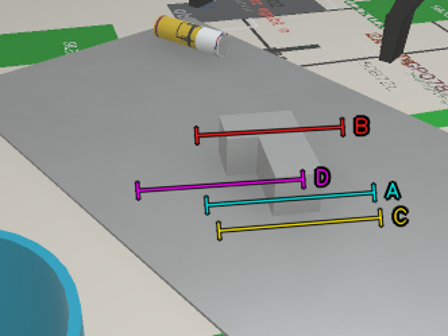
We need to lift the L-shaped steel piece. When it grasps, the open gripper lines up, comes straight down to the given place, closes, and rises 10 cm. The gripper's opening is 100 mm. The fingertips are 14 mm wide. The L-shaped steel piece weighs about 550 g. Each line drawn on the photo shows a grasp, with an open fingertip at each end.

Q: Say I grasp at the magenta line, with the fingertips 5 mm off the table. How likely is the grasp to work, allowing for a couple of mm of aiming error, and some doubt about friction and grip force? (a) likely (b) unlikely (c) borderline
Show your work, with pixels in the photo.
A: Open fingertips: (137, 190) and (303, 179)
Way in: a finger hits the L-shaped steel piece at (304, 142).
Answer: b
